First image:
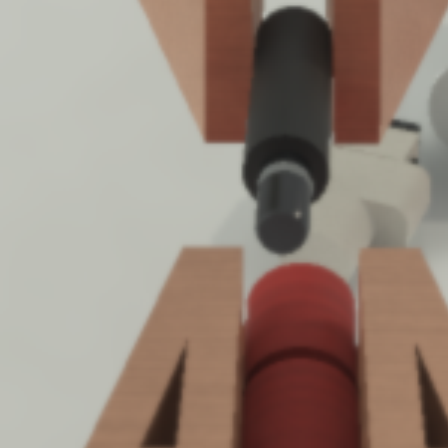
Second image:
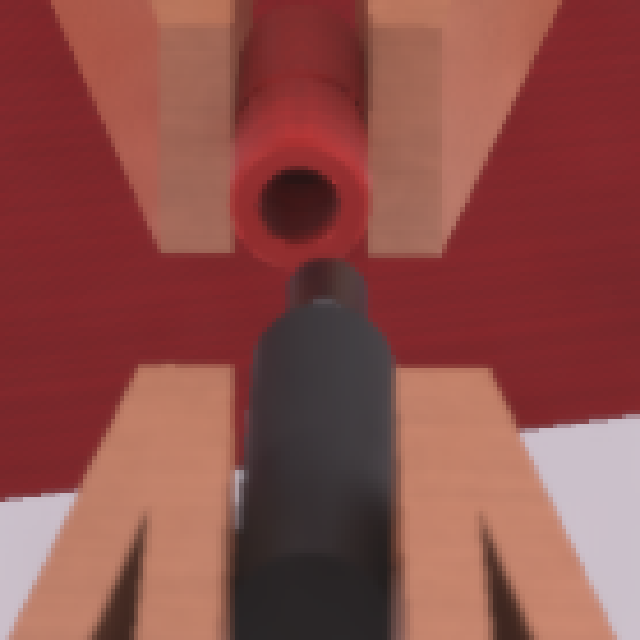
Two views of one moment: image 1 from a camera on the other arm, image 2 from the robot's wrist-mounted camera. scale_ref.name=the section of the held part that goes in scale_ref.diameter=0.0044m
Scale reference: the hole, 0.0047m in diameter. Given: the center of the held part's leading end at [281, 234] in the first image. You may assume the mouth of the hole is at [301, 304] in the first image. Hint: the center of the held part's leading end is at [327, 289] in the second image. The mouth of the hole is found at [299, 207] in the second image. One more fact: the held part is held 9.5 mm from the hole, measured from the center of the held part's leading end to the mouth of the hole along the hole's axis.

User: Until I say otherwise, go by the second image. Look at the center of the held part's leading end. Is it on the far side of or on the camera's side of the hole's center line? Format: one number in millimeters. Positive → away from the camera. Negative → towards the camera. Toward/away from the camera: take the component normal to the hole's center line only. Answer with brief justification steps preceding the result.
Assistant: The second image: tip at [327, 289], hole at [299, 207]
The first image: tip at [281, 234], hole at [301, 304]
Let g be the gap along the axis, d the offset away from the second image's camera, and s the offset to the right in the second image
s ≈ 1.5 mm
In the second image it looks 4.3 mm out along the axis: 0.4 g + 0.92 d - 0.01 s = 4.3
In the first image it looks 5.3 mm out along the axis: 0.61 g - 0.79 d = 5.3
Solving: g = 9.4 mm, d = 0.6 mm
=> 0.6

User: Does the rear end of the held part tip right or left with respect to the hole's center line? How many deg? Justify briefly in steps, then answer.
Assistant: Tip at [327, 289]
30 mm back along its center line: [311, 607]
If it were straight, that would be at [329, 585]
The difference has a component of 18.0 px left
At about 22.78 px/mm, that's 18.0 / 22.78 = 0.8 mm
Its rear end leans asin(0.8 / 30) = 2° that way, so its tip points right
=> 2° left

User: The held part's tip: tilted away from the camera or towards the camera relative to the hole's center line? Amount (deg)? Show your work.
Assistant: If it were straight, the held part would be seen about 25° from end-on
It's seen about 27° from end-on
Its rear end leans 27 - 25 = 2° away from the camera, so its tip points towards the camera
=> 2° towards
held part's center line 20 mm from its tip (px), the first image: [290, 103]
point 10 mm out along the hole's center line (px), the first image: [301, 223]
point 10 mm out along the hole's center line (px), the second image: [298, 282]
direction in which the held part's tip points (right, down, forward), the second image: [0.06, -0.22, 0.97]
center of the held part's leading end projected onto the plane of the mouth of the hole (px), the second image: [326, 217]
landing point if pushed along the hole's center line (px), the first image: [280, 311]

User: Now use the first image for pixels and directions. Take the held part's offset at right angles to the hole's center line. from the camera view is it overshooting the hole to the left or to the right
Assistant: to the left

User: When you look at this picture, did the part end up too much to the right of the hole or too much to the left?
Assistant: left
